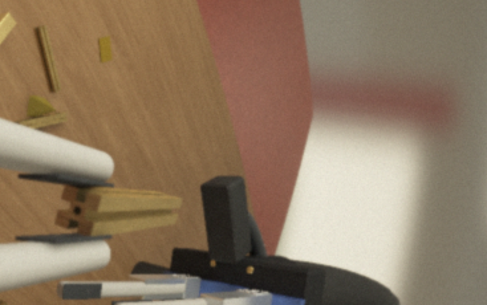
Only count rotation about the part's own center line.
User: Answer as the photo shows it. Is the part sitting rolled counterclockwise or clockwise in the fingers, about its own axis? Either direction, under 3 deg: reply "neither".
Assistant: clockwise

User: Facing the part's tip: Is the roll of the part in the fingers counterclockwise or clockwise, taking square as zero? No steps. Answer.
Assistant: counterclockwise

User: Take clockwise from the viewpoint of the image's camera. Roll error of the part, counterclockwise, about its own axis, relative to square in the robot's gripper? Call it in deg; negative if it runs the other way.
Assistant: -15.5

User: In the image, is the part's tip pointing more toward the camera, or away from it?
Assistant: away

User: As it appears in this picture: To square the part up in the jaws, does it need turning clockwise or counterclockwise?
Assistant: counterclockwise
